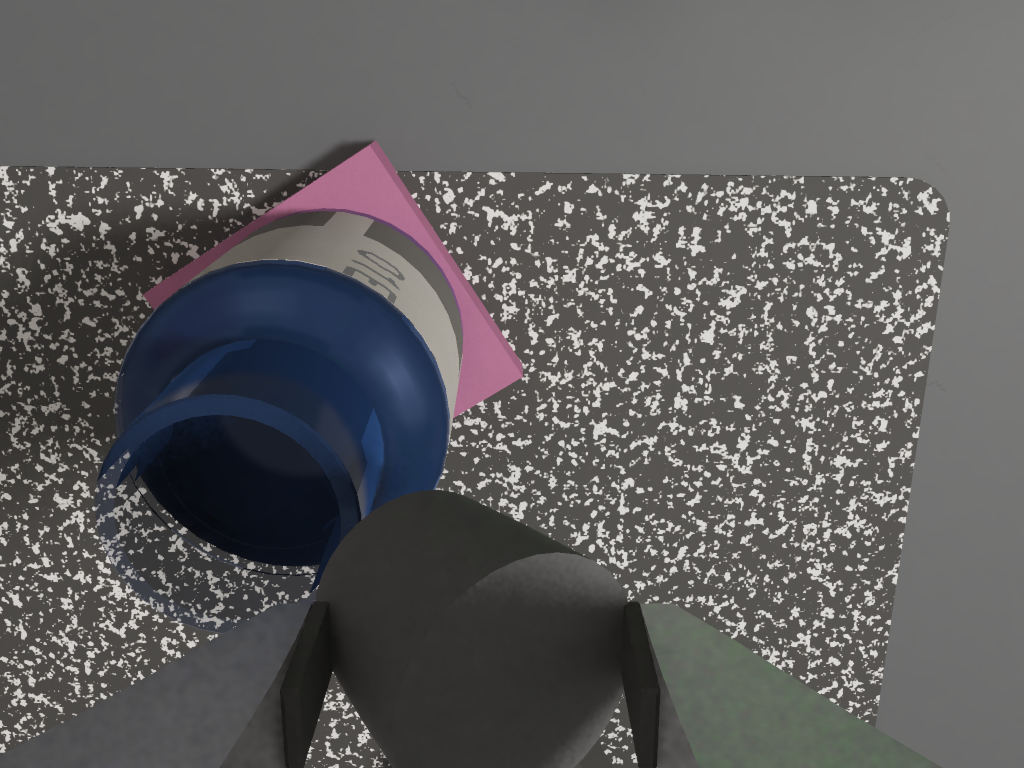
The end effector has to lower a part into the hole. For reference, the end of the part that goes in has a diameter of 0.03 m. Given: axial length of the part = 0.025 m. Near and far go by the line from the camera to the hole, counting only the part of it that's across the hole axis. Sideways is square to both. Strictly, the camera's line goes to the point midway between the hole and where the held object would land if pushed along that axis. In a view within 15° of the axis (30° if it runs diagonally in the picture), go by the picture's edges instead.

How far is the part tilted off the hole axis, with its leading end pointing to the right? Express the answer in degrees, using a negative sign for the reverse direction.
-31.1
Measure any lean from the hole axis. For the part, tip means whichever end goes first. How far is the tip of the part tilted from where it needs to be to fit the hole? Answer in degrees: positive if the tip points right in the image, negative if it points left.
-31.1°
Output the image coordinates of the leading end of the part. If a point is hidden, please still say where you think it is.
(414, 590)
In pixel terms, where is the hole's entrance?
(227, 520)
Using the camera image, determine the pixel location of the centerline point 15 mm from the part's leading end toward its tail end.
(475, 646)
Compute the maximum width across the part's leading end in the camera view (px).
219
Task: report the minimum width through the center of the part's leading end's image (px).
164
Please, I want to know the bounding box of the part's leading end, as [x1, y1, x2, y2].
[313, 490, 503, 688]
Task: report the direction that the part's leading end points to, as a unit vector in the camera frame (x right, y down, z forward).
[-0.55, -0.26, 0.79]
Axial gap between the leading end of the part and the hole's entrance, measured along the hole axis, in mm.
9.5 mm
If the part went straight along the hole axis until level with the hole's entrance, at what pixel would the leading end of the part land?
(420, 554)
